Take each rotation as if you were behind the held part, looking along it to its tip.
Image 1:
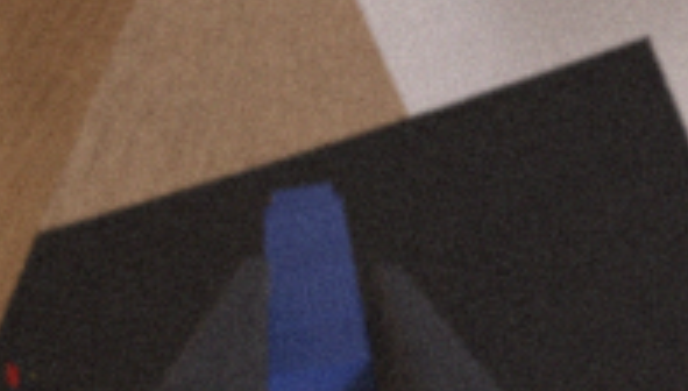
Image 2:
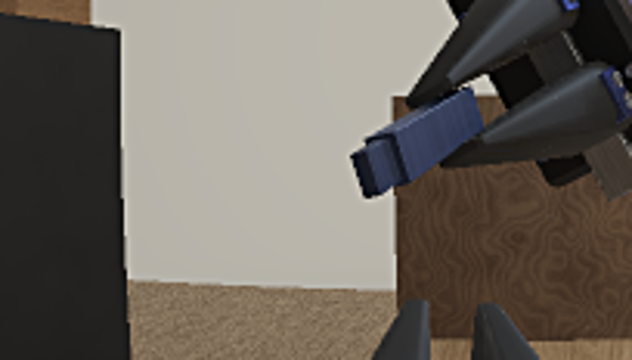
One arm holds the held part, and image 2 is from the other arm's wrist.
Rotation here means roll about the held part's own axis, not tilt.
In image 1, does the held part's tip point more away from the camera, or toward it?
Away
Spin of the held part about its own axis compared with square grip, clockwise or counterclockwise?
Counterclockwise
